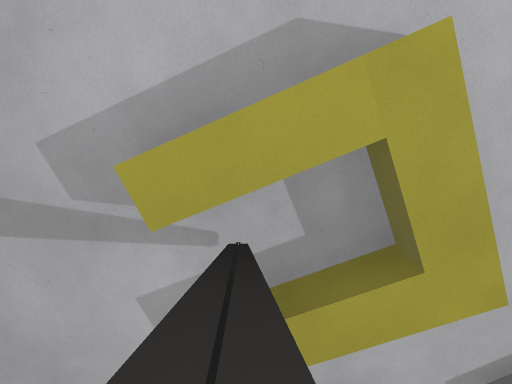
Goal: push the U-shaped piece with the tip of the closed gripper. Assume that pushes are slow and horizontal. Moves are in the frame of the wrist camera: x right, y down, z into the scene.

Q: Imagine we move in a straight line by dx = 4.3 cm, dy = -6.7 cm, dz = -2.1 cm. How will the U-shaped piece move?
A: It slides, and turns clockwise by about 25° (seen from above).

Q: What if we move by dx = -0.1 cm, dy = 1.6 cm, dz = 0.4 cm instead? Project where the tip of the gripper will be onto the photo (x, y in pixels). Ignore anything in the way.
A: (237, 283)
